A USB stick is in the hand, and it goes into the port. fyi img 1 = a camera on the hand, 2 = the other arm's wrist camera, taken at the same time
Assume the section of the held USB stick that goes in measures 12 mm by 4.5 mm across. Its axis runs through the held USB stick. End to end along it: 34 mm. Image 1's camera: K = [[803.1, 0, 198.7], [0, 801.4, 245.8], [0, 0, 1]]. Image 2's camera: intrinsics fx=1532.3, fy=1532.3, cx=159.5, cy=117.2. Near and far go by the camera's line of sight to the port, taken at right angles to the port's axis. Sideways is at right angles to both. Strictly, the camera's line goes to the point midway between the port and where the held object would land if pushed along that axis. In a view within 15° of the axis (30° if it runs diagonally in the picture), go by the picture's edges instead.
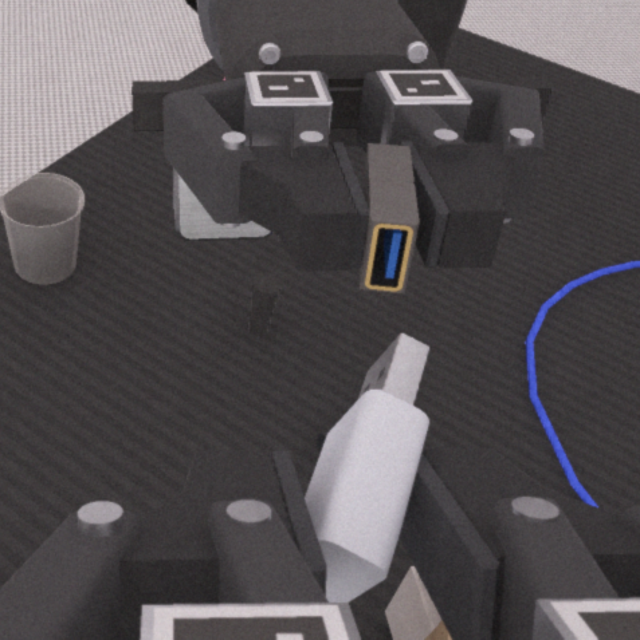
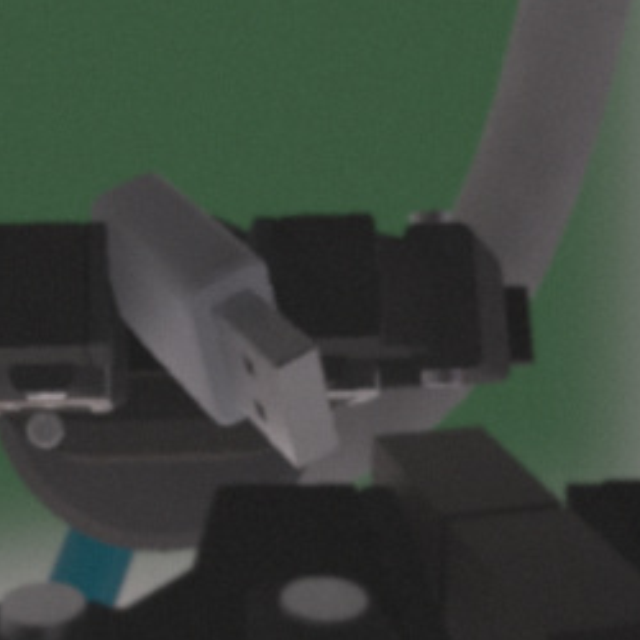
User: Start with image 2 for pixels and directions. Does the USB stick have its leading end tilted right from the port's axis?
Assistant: Yes
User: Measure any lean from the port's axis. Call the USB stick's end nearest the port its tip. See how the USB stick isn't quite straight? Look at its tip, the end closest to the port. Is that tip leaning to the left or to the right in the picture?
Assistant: Right
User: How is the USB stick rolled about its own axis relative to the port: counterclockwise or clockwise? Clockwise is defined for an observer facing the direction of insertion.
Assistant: Clockwise
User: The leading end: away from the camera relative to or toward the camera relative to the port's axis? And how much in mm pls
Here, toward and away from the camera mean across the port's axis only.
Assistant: Away, 1 mm
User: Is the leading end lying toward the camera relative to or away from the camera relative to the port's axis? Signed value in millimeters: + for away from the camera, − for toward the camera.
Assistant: 1
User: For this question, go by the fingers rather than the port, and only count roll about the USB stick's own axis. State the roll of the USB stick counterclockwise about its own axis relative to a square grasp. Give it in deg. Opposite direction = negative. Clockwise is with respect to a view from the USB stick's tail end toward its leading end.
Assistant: -14
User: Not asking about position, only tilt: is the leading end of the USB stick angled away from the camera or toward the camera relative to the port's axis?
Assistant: Away
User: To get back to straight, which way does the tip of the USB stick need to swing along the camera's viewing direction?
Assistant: Toward the camera
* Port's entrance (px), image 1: (388,258)
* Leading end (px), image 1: (397,359)
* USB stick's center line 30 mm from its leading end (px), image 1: (338,545)
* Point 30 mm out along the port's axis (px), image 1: (396,379)
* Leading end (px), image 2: (308,409)
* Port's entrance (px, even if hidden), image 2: (422,531)
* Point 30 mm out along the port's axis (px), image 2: (298,382)
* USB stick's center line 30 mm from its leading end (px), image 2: (158,263)
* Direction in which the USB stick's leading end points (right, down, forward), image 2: [0.44, 0.35, -0.82]
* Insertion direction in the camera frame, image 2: [0.21, 0.19, -0.96]
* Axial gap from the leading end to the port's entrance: 27 mm
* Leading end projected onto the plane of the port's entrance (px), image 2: (422,550)
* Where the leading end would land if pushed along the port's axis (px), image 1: (390,251)
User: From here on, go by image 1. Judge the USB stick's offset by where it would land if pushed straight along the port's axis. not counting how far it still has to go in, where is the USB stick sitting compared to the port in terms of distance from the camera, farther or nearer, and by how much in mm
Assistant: nearer, 1 mm
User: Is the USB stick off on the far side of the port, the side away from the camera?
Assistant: No
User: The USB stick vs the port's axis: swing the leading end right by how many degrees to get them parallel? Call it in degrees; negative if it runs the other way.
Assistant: -16
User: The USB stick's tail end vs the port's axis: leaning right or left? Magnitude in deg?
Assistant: Left, 16°
